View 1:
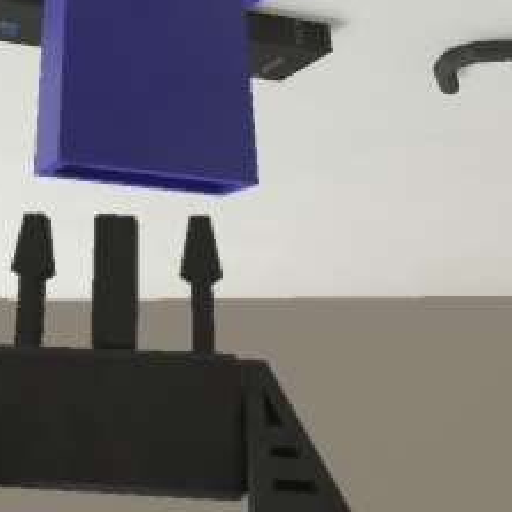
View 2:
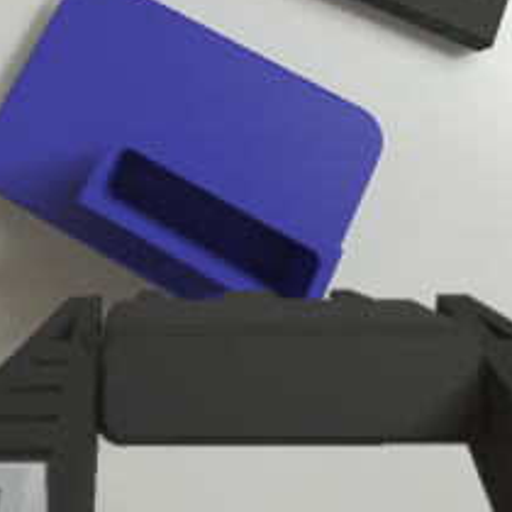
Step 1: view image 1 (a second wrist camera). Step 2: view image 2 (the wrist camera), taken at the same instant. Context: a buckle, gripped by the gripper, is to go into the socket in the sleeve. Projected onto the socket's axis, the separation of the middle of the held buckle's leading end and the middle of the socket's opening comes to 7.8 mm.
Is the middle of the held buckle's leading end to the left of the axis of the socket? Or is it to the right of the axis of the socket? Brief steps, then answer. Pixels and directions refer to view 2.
Leading end at (247, 317), socket at (209, 225)
Gap along the axis ≈ 7.8 mm
Pushed straight in, it lands at (241, 307)
Its miss has a component of 29.4 px right
Scale that way ≈ 7.23 px/mm
Offset = 29.4 / 7.23 = 4.1 mm
Final answer: Right
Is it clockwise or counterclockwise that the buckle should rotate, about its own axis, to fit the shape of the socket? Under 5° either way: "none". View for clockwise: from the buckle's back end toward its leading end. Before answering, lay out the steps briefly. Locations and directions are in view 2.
Across its leading end, its midline runs from (139, 317) to (355, 316)
Matched to the socket, that would run from (151, 262) to (345, 374)
So it's rolled about 29° counterclockwise
Final answer: Clockwise
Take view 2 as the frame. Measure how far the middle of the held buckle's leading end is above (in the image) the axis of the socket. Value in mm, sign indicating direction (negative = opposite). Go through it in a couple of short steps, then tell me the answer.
Leading end at (247, 317), socket at (209, 225)
Gap along the axis ≈ 7.8 mm
Pushed straight in, it lands at (241, 307)
Its miss has a component of 82.2 px toward the bottom of the picture
Scale that way ≈ 7.81 px/mm
Offset = 82.2 / 7.81 = 10.5 mm
Final answer: -10.5
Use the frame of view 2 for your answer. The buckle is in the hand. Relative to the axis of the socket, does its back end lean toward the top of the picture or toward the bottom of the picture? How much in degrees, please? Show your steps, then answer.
Leading end at (247, 317)
30 mm back along its center line: (285, 376)
If it were straight, that would be at (281, 373)
The difference has a component of 2.3 px toward the bottom of the picture
At about 12.34 px/mm, that's 2.3 / 12.34 = 0.2 mm
Its back end leans asin(0.2 / 30) = 0° that way
Final answer: 0°
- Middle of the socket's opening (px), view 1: (147, 179)
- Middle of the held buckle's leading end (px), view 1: (117, 217)
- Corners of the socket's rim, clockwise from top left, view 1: (49, 174), (65, 164), (242, 185), (218, 193)
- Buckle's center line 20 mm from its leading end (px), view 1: (114, 369)
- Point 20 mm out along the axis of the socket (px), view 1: (148, 312)
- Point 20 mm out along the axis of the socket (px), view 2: (219, 235)
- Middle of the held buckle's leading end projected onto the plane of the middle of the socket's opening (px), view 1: (117, 164)
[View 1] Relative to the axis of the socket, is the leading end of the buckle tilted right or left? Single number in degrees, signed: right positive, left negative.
+1
